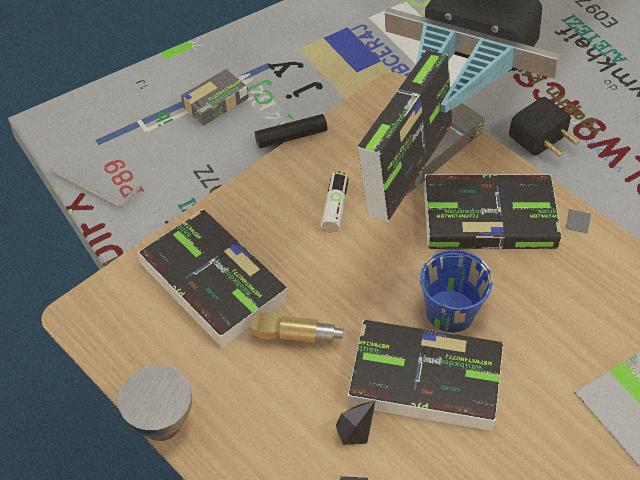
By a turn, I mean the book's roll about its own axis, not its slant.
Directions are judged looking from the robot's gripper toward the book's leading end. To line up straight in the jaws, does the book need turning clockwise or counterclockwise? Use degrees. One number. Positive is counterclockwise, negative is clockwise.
4
